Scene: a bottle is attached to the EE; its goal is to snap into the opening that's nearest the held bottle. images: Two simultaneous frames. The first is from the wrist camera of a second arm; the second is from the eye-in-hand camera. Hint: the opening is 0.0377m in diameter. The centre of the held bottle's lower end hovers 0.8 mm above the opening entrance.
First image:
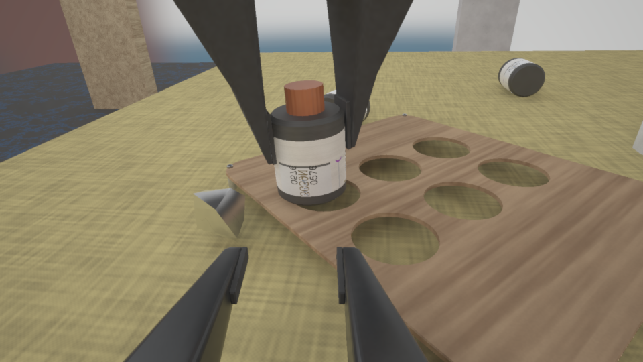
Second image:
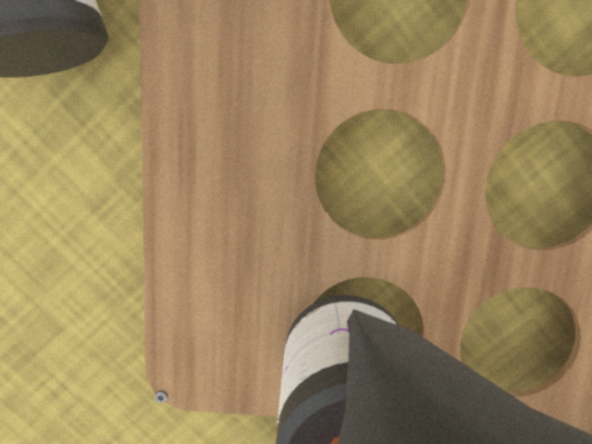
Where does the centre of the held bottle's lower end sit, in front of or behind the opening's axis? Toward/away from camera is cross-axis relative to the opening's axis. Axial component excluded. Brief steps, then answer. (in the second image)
The second image: leading end at (343, 346), opening at (363, 334)
The first image: leading end at (312, 189), opening at (325, 192)
Let g be the gap along the axis, d the offset away from the second image's camera, and s the offset to the right in the second image
s ≈ -6.9 mm
In the second image it looks 1.9 mm out along the axis: 0.49 g + 0.87 d + 0.05 s = 1.9
In the first image it looks 1.7 mm out along the axis: 0.87 g - 0.41 d - 0.28 s = 1.7
Solving: g = 0.8 mm, d = 2.2 mm
=> behind
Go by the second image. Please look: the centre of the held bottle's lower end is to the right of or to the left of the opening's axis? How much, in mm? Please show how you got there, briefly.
Leading end at (343, 346), opening at (363, 334)
Gap along the axis ≈ 0.8 mm
Pushed straight in, it lands at (343, 345)
Its miss has a component of 21.9 px to the left
Scale that way ≈ 3.18 px/mm
Offset = 21.9 / 3.18 = 6.9 mm
=> left, 6.9 mm
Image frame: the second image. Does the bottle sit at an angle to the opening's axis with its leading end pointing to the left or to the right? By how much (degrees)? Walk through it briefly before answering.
Leading end at (343, 346)
10 mm back along its center line: (347, 365)
If it were straight, that would be at (347, 364)
The difference has a component of 0.8 px to the left
At about 3.46 px/mm, that's 0.8 / 3.46 = 0.2 mm
Its back end leans asin(0.2 / 10) = 1° that way, so its leading end points to the right
=> right, 1 degree
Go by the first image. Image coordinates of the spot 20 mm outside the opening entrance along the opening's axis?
(324, 158)
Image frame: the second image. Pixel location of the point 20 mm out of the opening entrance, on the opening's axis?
(375, 371)
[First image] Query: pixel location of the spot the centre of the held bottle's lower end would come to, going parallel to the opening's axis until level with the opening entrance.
(312, 190)
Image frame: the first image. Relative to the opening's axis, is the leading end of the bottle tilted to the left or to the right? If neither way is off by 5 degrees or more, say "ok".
ok
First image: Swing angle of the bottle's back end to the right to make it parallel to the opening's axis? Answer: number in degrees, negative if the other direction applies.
2
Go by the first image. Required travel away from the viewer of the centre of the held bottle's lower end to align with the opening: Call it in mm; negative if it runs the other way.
-2.3
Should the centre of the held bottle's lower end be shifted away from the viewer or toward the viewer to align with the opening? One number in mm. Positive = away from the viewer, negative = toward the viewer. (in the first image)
-2.3
